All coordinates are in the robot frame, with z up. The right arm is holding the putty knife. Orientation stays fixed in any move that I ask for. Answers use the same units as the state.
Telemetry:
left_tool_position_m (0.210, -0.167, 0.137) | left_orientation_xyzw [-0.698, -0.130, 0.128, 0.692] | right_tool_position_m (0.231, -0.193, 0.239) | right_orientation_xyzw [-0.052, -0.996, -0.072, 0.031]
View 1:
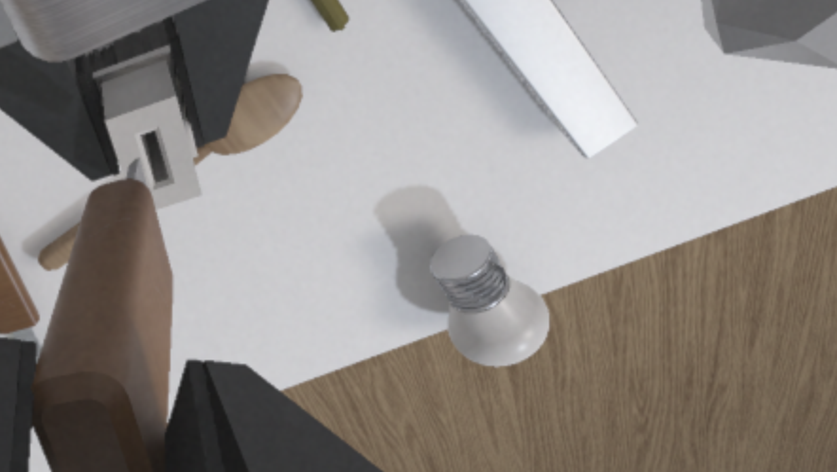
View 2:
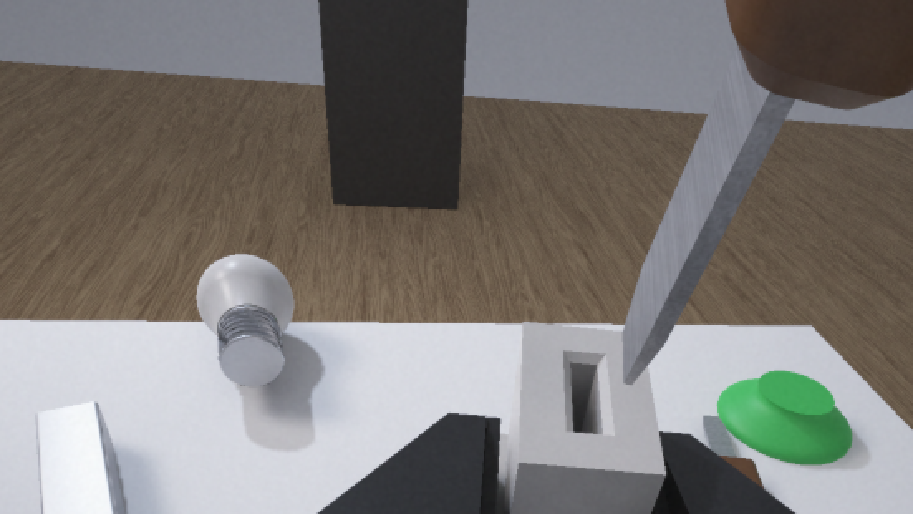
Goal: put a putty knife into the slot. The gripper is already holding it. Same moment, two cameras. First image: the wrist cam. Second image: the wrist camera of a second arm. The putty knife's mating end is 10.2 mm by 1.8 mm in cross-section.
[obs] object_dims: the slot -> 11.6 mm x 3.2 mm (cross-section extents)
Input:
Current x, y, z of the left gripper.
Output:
(0.210, -0.167, 0.137)
